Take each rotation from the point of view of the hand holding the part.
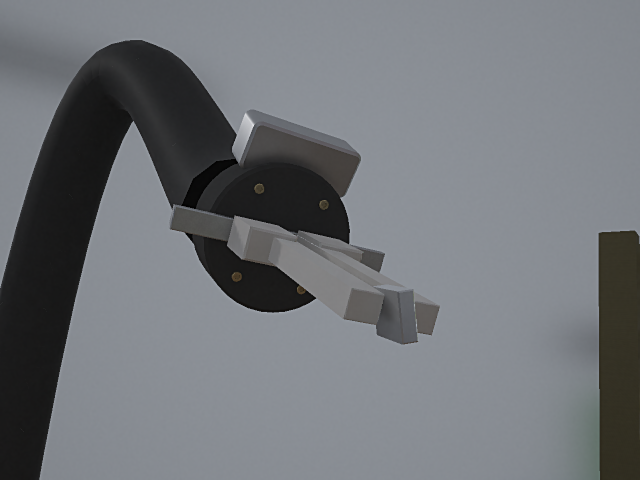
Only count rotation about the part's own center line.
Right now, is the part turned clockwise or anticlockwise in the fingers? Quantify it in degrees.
Clockwise, 18°

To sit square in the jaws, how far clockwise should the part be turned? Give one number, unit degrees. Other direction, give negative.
-18
